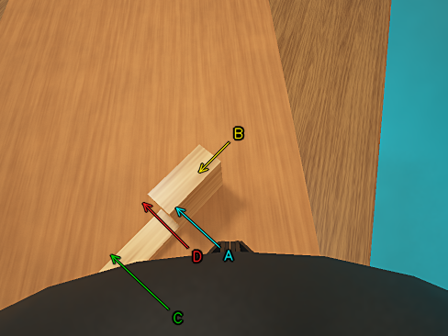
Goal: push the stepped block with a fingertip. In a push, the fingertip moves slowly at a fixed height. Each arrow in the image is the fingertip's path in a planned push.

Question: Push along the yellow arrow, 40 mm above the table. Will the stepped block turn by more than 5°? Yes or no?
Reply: No
